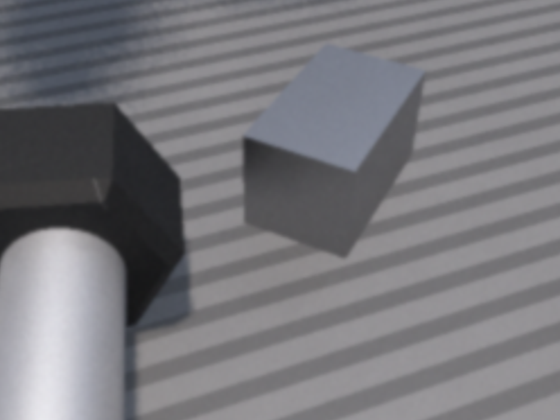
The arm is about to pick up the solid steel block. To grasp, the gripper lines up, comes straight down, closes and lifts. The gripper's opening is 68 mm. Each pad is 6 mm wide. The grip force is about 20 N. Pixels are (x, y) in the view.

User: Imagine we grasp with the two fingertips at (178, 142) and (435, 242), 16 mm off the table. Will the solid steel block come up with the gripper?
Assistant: Yes
